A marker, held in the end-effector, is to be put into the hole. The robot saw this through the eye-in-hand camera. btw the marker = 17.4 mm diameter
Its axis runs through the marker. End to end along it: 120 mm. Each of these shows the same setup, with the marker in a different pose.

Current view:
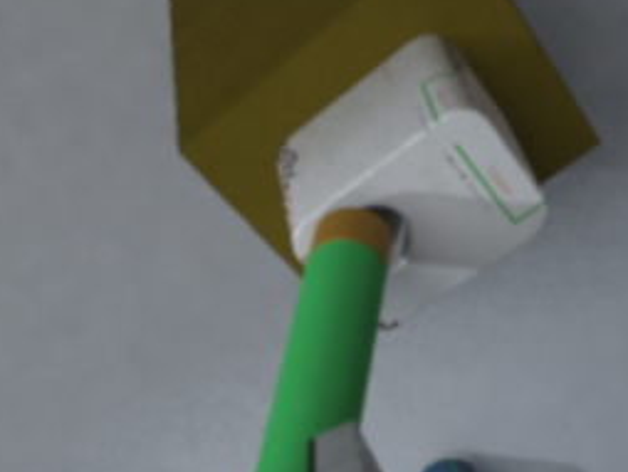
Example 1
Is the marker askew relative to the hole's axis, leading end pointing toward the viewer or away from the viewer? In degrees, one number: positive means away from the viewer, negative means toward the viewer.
-3
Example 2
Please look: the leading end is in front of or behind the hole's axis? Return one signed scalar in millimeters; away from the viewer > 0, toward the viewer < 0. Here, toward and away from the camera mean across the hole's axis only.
-6.8
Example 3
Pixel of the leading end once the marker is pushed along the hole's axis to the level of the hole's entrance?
(350,223)
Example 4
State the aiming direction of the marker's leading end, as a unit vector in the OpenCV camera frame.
[0.18, -0.78, 0.60]

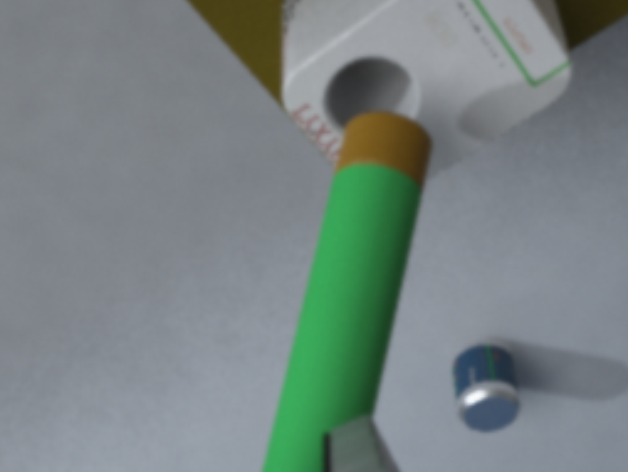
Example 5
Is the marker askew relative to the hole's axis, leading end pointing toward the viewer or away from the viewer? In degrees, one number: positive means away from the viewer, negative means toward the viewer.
-22
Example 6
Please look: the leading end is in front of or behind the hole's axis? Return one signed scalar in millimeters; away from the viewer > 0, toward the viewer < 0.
-1.0
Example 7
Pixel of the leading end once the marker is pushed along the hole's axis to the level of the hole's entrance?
(385,94)
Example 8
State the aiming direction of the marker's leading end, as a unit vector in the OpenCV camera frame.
[0.23, -0.94, 0.24]

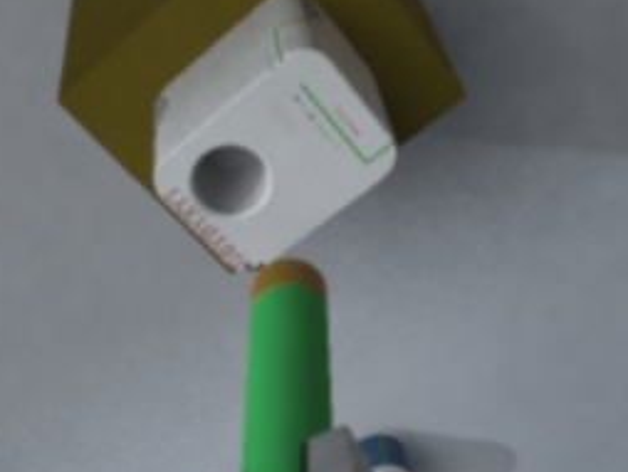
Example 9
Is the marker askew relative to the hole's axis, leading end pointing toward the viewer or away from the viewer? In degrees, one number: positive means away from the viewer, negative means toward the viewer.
3
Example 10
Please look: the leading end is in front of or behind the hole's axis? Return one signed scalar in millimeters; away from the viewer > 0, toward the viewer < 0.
15.2
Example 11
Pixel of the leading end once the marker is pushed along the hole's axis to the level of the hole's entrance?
(280,233)
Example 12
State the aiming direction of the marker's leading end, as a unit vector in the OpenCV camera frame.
[0.02, -0.66, 0.75]

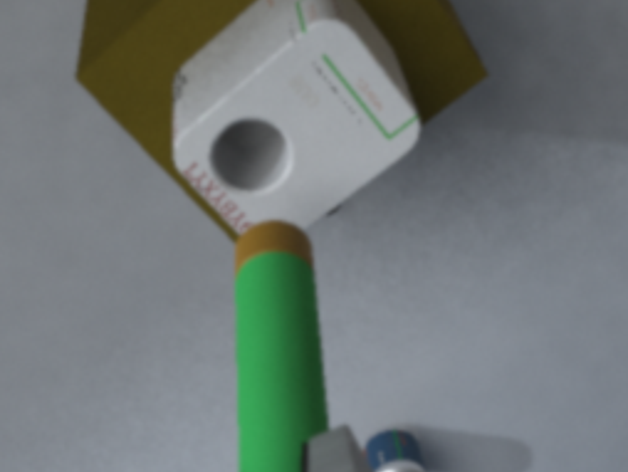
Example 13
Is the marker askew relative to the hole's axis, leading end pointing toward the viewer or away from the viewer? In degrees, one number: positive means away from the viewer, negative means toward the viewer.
-6
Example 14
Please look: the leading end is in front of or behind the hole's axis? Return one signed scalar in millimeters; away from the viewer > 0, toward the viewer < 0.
9.8
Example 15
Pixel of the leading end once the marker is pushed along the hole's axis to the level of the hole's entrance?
(265,194)
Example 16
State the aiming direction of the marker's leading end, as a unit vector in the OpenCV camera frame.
[-0.03, -0.76, 0.65]

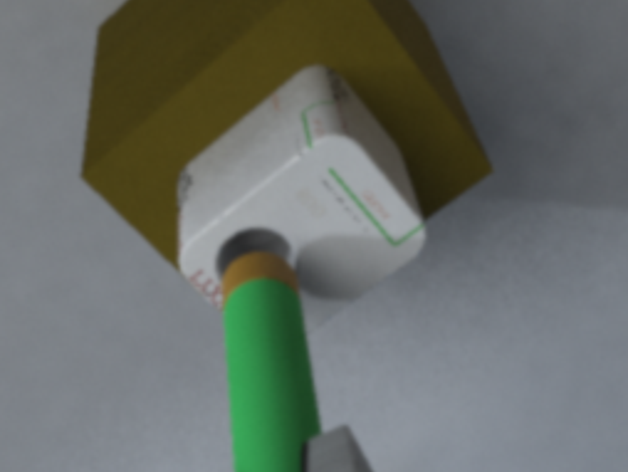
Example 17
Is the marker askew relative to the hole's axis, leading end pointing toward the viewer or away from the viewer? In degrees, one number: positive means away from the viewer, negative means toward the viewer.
0
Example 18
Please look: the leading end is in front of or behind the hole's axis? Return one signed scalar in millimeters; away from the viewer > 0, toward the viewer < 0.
0.0
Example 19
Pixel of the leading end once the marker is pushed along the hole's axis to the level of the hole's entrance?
(257,264)
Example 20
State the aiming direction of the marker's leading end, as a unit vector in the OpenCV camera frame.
[-0.06, -0.68, 0.73]

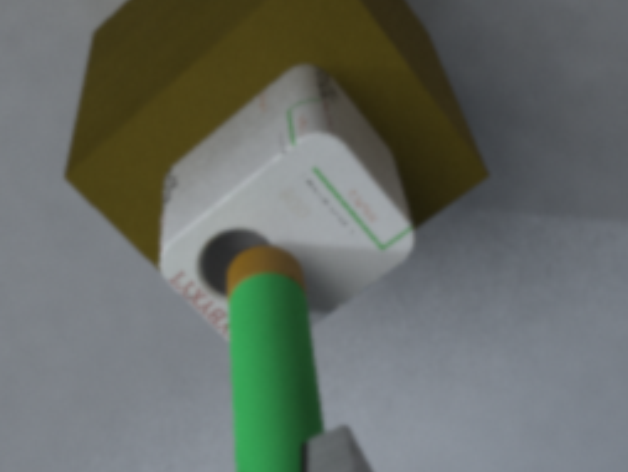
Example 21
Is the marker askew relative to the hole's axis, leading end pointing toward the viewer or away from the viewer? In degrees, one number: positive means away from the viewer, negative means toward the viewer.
-3
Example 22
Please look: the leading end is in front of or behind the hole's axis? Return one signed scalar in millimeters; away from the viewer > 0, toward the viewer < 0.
2.6
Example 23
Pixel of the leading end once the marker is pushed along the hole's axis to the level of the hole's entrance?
(264,275)
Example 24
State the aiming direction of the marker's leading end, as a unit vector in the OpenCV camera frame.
[-0.05, -0.70, 0.72]

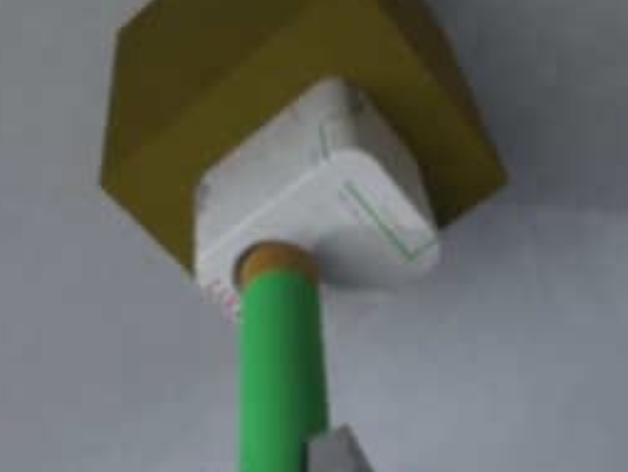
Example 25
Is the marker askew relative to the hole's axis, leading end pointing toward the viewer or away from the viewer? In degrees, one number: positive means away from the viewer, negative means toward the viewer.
-1
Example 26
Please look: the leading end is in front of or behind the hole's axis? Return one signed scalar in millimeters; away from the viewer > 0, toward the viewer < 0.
-5.6
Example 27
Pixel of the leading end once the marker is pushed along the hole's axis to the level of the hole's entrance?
(277,254)
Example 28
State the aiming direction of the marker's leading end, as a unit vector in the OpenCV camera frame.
[-0.01, -0.70, 0.71]

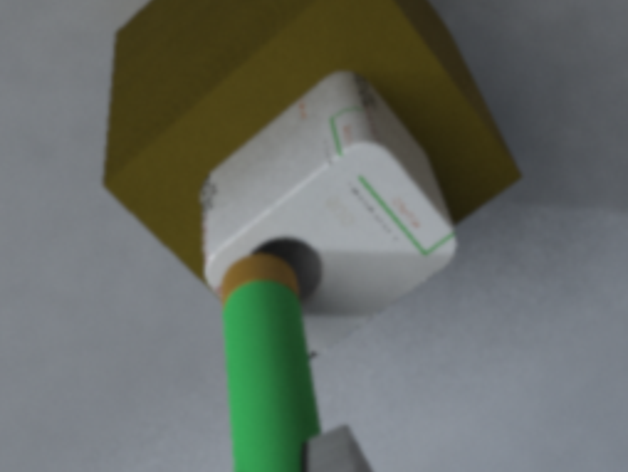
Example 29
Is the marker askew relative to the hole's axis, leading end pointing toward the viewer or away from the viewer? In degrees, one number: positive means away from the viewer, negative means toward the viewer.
0
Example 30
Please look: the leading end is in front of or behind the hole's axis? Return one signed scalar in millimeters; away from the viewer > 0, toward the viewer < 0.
0.8
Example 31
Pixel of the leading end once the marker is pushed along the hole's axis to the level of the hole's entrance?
(258,281)
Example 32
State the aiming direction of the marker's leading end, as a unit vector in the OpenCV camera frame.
[-0.06, -0.68, 0.73]
